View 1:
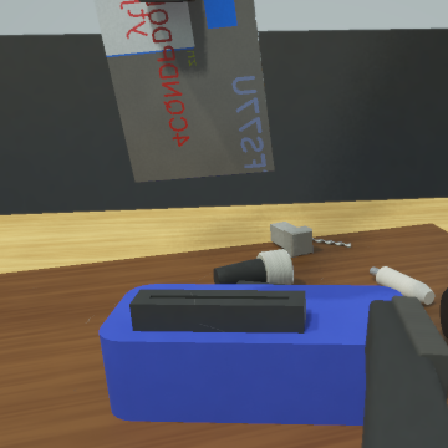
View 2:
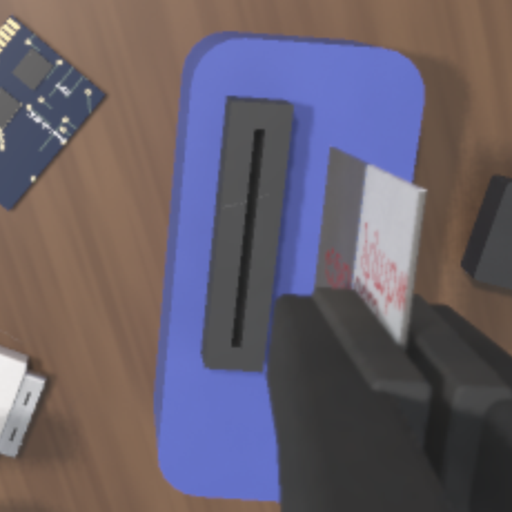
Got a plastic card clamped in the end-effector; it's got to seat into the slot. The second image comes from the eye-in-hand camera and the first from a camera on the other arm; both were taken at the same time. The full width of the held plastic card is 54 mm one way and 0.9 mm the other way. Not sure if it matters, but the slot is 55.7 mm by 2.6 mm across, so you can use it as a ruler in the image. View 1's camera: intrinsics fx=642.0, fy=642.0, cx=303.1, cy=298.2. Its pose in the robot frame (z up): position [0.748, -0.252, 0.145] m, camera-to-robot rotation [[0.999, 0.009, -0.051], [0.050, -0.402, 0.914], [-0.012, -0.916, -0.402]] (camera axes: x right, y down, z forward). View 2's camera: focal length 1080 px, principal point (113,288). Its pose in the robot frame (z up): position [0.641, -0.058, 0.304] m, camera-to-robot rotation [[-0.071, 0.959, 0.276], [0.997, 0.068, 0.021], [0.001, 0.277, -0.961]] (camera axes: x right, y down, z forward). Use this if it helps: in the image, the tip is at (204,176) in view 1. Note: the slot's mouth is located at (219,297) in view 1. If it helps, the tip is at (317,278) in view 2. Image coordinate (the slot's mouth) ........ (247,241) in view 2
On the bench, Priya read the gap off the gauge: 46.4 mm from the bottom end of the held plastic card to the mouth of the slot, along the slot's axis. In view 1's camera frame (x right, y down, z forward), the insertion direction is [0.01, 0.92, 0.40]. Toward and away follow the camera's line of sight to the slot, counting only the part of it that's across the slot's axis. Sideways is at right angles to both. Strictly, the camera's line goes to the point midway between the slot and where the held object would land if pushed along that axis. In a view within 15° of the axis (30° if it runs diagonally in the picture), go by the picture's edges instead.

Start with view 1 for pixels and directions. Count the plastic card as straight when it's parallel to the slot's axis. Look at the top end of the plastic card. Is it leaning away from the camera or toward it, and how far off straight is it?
Toward the camera, 3 degrees
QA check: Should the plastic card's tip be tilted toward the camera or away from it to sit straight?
The tip should be tilted 3° toward the camera.
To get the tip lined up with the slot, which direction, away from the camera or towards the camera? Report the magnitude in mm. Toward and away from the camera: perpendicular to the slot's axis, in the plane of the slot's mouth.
9 mm towards
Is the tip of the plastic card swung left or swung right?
It's swung right.
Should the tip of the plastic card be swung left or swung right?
It should be swung left.
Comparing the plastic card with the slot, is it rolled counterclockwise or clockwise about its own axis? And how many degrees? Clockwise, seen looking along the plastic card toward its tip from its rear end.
0 degrees
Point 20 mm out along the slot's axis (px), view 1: (215,249)
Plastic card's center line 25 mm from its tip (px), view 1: (192,110)
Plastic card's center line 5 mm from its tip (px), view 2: (320,282)
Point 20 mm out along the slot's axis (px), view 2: (258,261)
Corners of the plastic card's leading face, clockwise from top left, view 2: (328,153), (333,153), (305,397), (301,397)
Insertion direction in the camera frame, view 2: [0.00, -0.28, 0.96]
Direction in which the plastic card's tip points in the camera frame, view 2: [0.07, -0.19, 0.98]
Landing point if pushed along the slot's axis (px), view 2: (282,227)
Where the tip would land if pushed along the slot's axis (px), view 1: (212,289)
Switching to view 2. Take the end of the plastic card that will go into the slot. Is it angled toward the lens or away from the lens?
Away from the lens
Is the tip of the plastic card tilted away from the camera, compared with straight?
Yes
